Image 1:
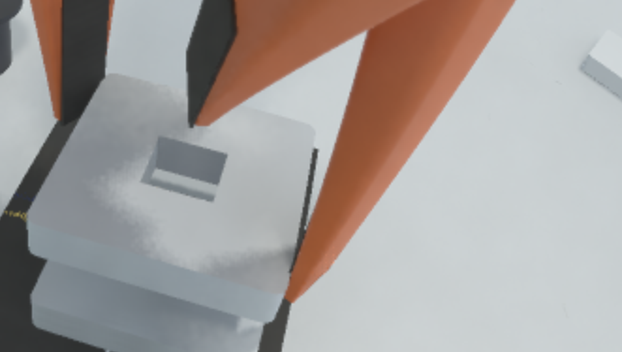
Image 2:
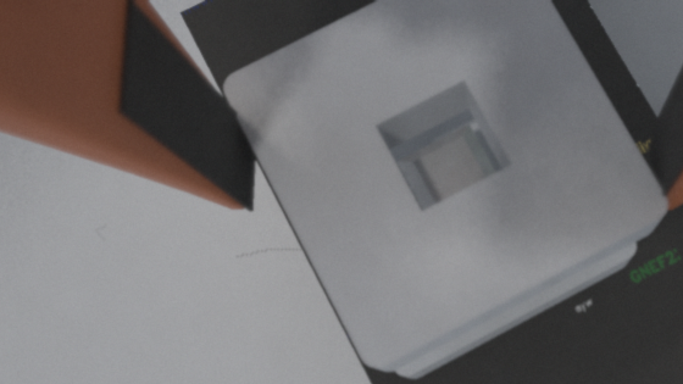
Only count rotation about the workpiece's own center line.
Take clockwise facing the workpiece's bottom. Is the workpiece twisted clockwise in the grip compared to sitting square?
yes
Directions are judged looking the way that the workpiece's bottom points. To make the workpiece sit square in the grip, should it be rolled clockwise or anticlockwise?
clockwise
